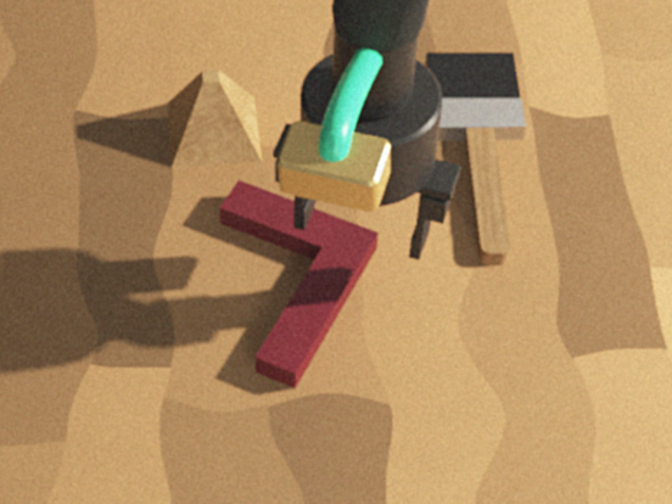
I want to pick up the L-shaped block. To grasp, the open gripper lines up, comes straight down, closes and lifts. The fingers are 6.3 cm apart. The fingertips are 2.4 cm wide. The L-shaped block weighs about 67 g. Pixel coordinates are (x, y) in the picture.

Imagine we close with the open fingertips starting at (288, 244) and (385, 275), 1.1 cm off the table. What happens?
A finger hits the L-shaped block on the way in.
